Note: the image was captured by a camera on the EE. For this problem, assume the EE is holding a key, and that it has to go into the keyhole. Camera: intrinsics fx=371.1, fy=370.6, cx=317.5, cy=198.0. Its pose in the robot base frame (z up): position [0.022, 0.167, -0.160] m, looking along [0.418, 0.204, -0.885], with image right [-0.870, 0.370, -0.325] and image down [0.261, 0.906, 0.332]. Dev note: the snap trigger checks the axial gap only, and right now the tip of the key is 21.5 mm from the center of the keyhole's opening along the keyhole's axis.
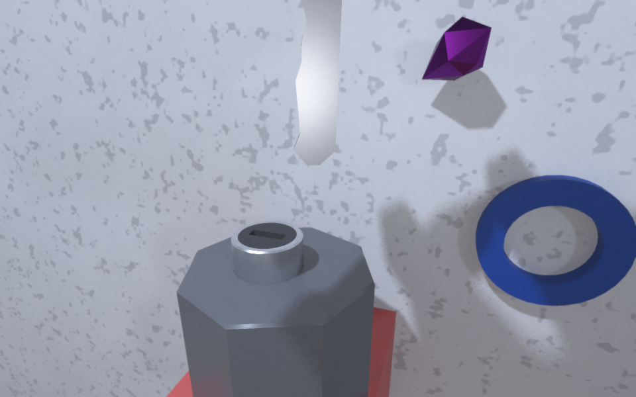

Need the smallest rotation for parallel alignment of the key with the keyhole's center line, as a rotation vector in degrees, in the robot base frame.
[4, -2, 3]
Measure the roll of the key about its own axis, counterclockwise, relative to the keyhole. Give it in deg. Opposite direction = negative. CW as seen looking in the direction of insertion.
19
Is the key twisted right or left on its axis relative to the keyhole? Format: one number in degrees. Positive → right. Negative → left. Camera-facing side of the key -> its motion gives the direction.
19
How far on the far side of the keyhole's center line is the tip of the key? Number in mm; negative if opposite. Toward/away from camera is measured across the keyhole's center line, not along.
-12.3
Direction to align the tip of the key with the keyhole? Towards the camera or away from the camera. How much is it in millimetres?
away, 12.3 mm
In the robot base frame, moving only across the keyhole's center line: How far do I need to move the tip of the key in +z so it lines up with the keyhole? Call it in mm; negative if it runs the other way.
-6.9
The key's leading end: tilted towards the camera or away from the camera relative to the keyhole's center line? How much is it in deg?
away, 6 deg
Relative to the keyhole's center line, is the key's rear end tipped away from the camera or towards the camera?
towards
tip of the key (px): (313, 163)
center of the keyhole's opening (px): (267, 234)
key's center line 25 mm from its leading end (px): (315, 25)
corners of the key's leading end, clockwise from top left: (306, 161), (319, 161), (319, 165), (306, 165)
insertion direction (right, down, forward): [0.00, 0.94, 0.35]
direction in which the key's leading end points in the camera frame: [-0.02, 0.90, 0.44]
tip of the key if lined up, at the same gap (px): (262, 150)
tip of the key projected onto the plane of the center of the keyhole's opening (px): (313, 257)
